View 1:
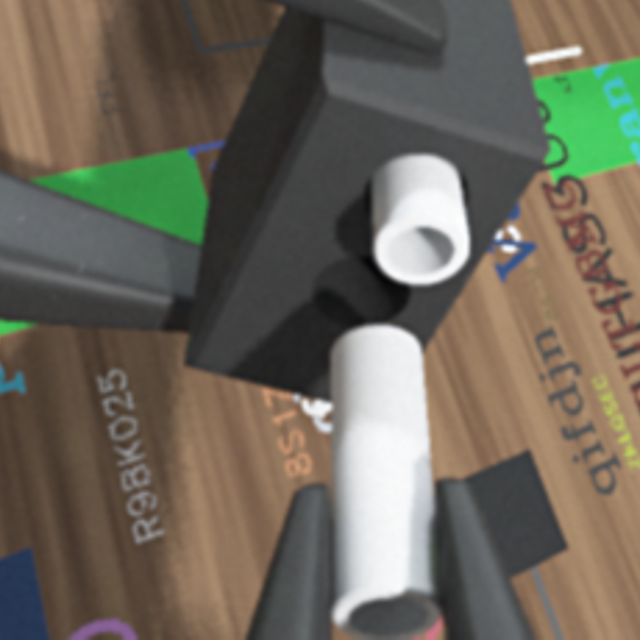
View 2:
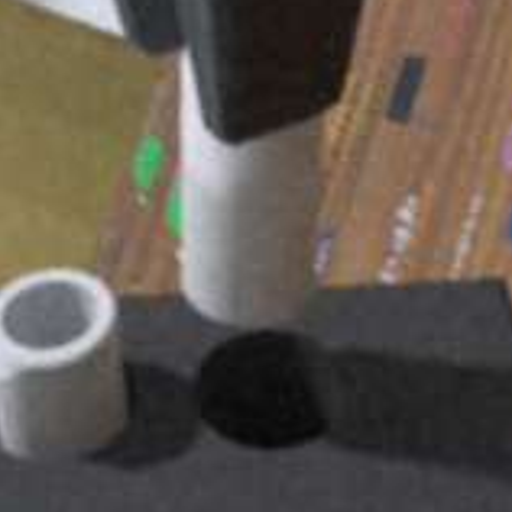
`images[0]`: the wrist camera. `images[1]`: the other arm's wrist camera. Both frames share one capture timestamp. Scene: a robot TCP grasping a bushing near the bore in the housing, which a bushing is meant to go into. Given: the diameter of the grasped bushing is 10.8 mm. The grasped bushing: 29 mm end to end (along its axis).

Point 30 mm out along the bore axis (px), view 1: [368, 514]
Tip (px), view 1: [376, 355]
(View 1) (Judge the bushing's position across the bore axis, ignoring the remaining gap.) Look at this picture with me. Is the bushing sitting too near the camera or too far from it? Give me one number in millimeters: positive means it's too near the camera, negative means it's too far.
+1 mm
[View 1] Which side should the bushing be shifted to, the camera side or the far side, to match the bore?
The far side, 1 mm.
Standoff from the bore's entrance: 11 mm
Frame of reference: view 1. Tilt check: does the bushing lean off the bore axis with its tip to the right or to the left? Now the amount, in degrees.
0.0°
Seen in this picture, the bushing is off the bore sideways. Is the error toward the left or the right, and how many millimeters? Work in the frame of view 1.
Toward the right, 2 mm
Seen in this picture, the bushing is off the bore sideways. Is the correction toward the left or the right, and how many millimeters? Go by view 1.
Toward the left, 2 mm
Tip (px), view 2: [249, 279]
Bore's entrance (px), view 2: [269, 386]
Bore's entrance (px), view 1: [361, 292]
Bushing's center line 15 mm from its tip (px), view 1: [381, 475]
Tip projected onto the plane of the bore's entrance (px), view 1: [373, 287]
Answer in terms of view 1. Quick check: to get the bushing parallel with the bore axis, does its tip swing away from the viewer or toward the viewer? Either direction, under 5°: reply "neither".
neither
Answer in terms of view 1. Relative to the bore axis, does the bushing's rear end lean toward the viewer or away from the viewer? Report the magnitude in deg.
3.8° away
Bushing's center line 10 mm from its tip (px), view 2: [252, 176]
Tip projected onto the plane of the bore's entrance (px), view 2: [253, 377]
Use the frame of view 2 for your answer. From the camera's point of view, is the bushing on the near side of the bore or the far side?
The far side.
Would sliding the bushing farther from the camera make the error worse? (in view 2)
Yes
